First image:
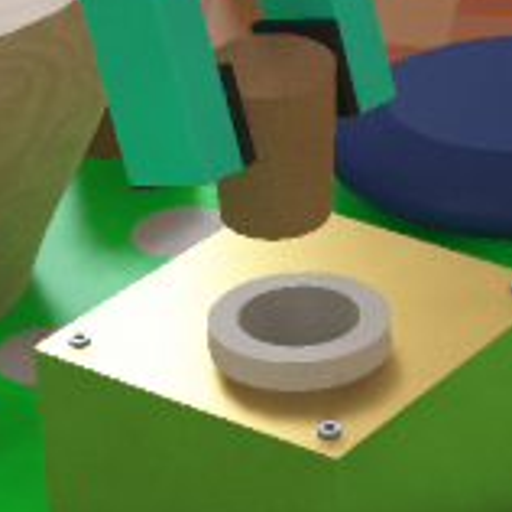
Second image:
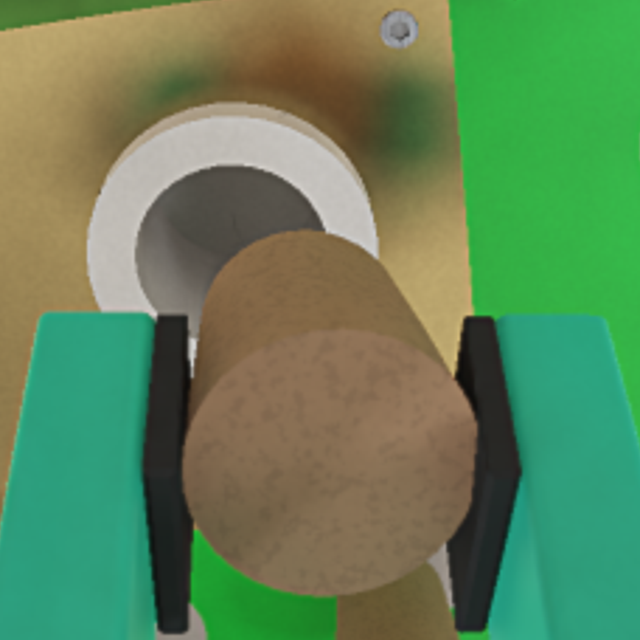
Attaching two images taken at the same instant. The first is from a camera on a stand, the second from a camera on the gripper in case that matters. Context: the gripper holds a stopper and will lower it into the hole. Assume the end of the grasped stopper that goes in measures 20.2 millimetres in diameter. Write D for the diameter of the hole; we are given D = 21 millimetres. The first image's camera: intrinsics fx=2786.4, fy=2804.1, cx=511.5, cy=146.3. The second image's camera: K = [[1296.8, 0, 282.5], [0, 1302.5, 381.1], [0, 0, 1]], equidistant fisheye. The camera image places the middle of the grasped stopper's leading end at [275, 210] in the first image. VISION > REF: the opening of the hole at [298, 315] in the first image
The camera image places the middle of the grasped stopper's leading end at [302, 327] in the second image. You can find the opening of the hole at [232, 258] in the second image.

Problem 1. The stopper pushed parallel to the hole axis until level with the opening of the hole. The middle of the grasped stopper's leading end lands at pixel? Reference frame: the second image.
[297, 235]
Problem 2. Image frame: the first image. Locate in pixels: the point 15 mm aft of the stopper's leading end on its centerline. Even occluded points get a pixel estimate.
[272, 131]
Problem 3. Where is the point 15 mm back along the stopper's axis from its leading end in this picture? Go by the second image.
[317, 397]
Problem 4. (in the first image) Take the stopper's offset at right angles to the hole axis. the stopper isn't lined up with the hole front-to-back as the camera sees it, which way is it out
forward, toward the camera
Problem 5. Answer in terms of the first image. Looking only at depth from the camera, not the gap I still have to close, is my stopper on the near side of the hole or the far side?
It's on the near side.
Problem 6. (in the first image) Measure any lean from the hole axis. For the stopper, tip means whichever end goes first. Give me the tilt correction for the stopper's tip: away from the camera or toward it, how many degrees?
Toward the camera, 4°
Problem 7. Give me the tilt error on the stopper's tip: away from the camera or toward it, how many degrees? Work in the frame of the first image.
Away from the camera, 4°
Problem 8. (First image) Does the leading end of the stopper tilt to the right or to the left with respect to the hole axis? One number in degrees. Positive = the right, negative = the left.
0
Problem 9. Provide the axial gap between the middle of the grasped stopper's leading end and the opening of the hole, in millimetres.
23.7
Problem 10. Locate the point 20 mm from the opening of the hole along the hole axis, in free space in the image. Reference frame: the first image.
[294, 211]
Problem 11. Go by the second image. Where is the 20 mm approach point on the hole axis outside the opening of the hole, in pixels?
[226, 337]
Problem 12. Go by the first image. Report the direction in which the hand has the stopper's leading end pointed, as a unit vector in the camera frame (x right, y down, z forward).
[0.00, 0.86, 0.51]
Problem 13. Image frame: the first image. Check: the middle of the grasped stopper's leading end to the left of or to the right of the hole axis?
Left
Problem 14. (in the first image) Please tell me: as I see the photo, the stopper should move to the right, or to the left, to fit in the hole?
To the right
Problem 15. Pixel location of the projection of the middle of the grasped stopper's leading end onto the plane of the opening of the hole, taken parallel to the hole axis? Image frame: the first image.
[281, 336]
